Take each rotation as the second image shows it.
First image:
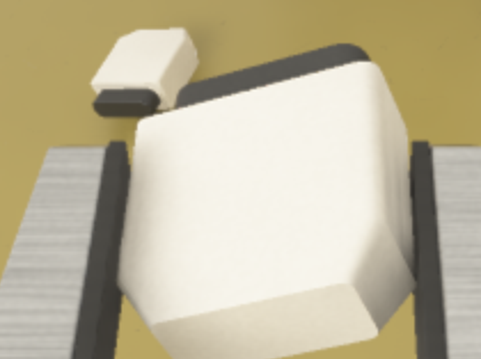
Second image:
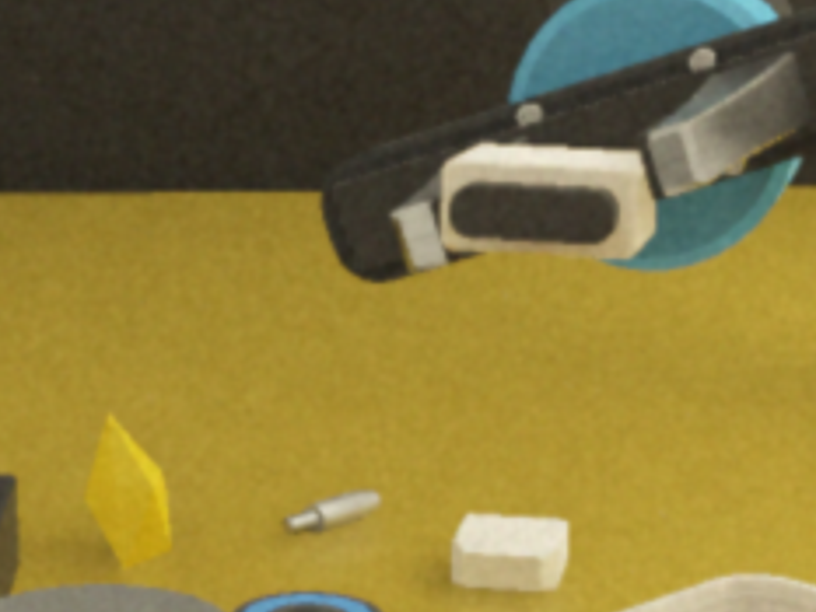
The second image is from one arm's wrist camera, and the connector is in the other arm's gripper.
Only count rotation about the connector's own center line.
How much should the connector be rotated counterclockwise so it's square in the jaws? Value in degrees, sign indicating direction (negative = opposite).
20
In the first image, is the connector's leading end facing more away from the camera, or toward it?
away
